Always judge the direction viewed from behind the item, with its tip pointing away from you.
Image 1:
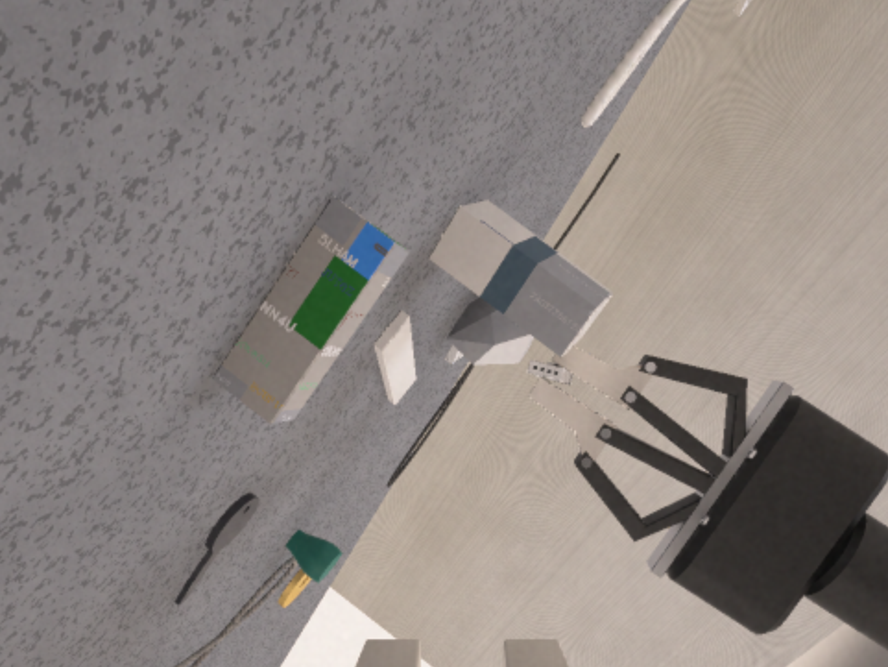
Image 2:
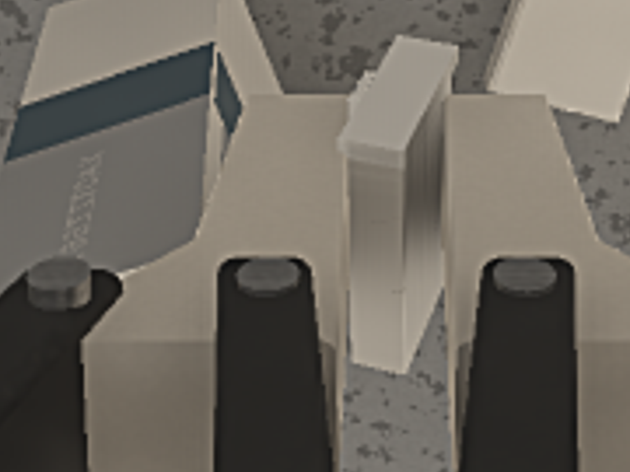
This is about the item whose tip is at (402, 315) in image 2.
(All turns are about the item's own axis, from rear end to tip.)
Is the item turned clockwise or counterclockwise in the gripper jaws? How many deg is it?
clockwise, 18°

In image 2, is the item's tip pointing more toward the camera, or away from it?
away

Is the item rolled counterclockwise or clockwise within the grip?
clockwise
